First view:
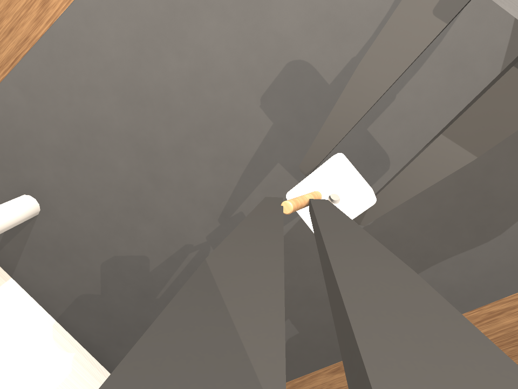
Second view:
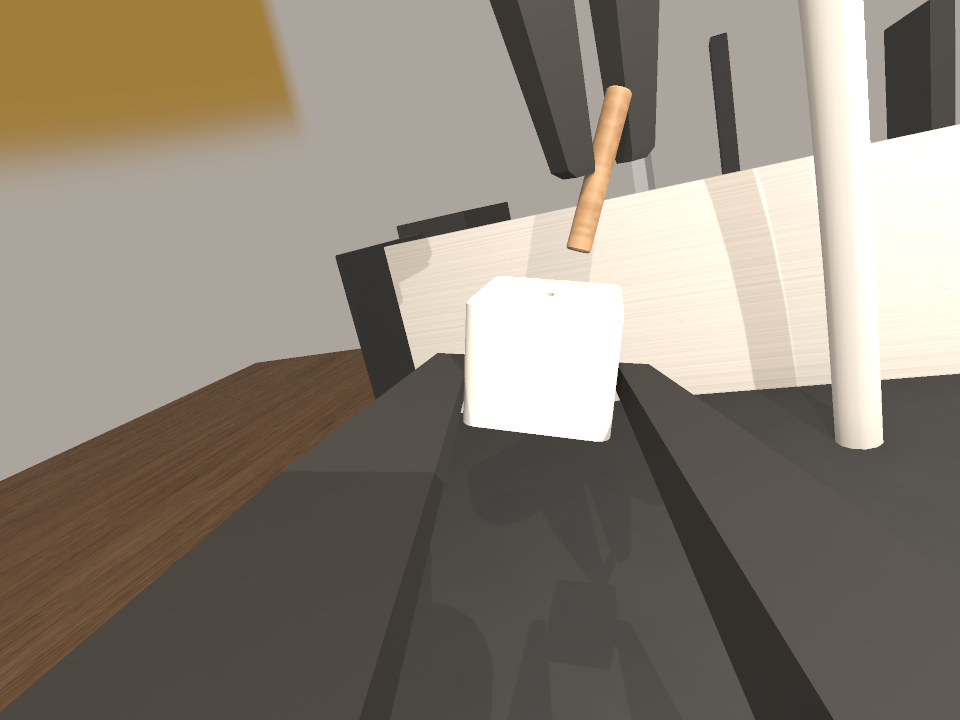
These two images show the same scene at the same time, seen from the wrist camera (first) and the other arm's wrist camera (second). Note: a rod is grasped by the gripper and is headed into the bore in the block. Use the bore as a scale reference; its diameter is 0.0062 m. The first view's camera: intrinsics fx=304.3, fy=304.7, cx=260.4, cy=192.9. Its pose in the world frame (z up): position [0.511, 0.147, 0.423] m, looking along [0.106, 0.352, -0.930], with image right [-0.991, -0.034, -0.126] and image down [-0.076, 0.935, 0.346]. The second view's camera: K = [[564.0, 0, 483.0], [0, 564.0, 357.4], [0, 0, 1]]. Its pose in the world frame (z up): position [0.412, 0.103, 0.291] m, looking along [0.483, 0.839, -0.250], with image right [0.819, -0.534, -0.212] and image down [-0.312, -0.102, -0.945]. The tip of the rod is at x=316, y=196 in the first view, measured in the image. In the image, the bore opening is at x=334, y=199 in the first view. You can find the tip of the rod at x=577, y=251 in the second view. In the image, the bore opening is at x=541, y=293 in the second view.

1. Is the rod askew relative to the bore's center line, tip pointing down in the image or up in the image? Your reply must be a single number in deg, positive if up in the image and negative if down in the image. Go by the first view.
-1

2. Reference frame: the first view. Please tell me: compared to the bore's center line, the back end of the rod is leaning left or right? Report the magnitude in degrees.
left, 14 degrees

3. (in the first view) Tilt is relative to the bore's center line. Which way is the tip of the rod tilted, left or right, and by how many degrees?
Right, 14 degrees

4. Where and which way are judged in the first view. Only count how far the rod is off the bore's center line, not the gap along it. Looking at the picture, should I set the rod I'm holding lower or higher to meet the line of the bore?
lower

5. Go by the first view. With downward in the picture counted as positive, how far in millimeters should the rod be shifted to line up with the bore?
+2.9 mm
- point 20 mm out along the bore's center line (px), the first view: x=331, y=206
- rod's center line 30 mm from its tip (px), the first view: x=291, y=205
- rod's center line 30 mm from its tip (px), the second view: x=613, y=114
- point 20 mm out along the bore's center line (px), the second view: x=547, y=202
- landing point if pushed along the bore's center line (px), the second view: x=574, y=292
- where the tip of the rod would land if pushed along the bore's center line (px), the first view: x=318, y=193

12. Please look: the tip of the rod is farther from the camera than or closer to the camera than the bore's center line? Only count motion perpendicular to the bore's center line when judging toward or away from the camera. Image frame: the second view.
farther

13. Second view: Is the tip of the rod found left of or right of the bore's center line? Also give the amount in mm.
right, 7.6 mm
